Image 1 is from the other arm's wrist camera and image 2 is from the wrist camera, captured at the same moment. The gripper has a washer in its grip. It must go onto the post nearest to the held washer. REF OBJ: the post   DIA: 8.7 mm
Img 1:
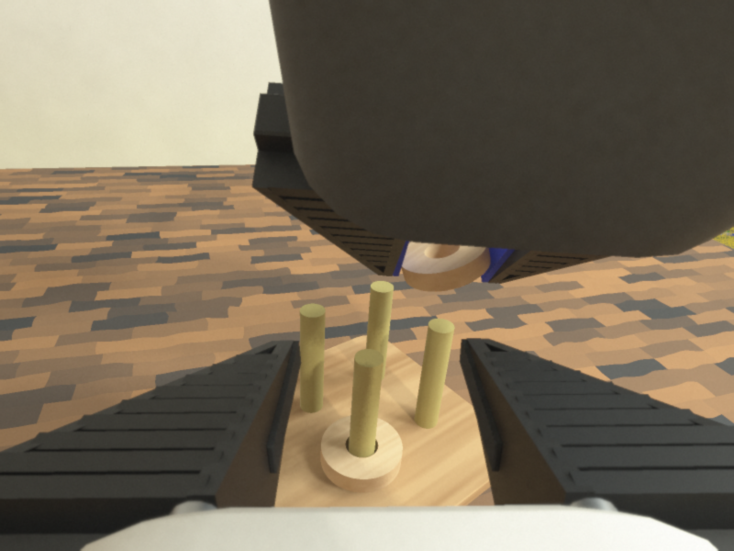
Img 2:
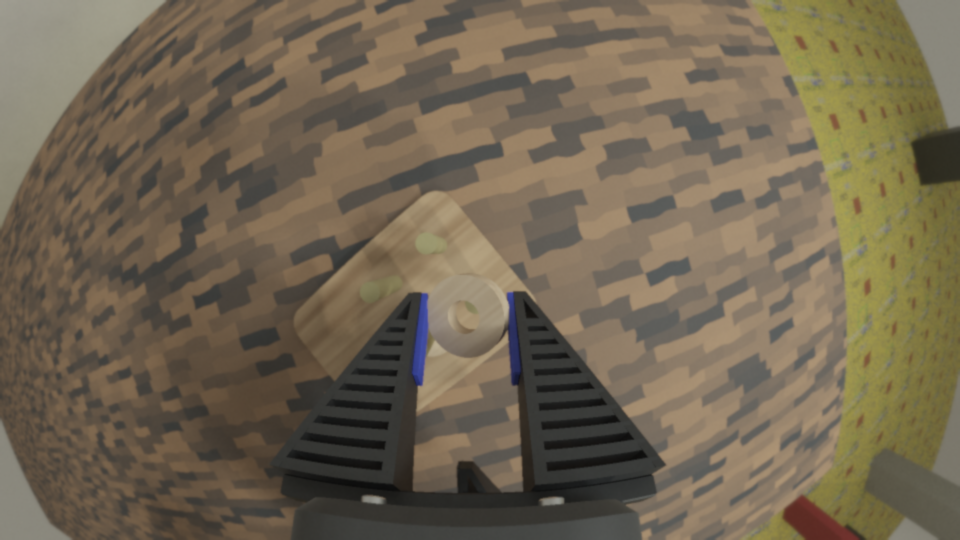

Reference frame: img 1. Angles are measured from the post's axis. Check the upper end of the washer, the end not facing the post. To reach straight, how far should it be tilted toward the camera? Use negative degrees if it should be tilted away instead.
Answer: -6°
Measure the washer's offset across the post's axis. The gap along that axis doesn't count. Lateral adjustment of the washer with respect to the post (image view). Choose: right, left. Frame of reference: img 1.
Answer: Right
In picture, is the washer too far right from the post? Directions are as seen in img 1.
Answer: No
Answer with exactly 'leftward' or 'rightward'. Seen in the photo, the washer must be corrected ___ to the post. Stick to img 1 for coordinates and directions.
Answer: rightward
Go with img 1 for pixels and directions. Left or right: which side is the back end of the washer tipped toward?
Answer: Left
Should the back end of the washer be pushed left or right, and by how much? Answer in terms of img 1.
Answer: Right, 19°
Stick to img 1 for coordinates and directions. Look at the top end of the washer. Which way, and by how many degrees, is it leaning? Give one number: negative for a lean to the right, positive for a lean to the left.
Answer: +19°
